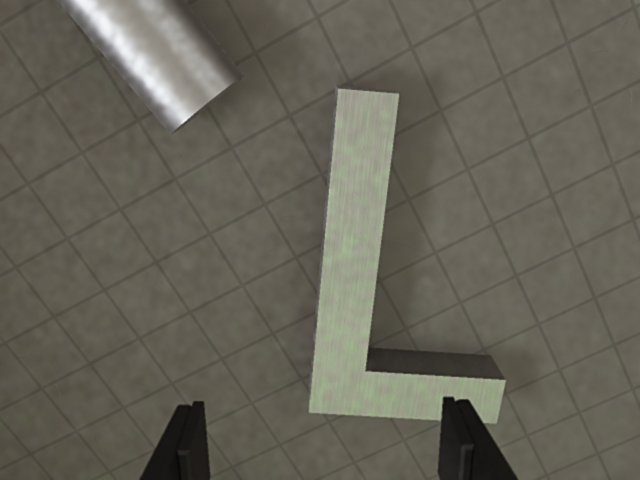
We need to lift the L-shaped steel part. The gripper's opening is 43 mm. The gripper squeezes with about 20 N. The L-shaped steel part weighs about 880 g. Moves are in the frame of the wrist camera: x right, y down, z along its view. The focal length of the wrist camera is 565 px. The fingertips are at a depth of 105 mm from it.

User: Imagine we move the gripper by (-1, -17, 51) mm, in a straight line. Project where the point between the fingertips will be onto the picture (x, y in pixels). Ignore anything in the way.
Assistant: (319, 311)

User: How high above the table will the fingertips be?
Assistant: 106 mm

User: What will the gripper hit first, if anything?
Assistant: Nothing
